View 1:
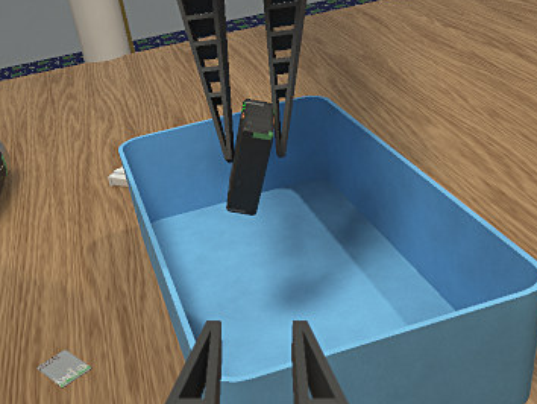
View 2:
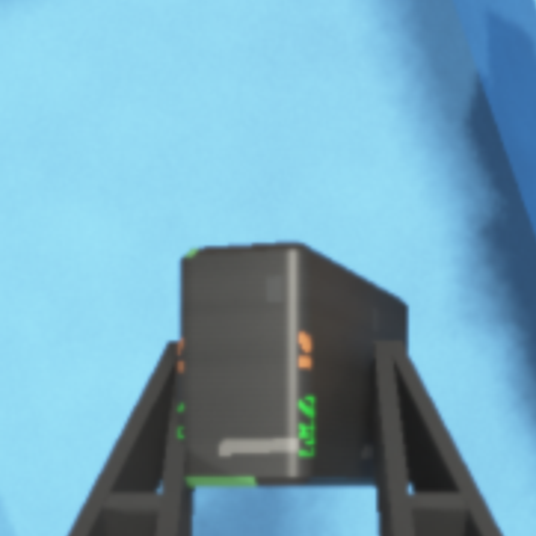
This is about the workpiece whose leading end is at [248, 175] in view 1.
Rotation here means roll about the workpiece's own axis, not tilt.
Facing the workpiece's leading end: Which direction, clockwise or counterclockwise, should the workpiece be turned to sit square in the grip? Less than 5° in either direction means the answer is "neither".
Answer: Counterclockwise

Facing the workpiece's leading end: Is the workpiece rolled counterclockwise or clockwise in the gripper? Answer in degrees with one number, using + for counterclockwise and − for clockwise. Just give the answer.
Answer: -19

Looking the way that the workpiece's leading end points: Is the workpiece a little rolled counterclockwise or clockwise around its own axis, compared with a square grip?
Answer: Counterclockwise

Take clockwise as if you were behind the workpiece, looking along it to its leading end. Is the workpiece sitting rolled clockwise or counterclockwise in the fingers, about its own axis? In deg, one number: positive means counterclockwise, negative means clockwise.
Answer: 19
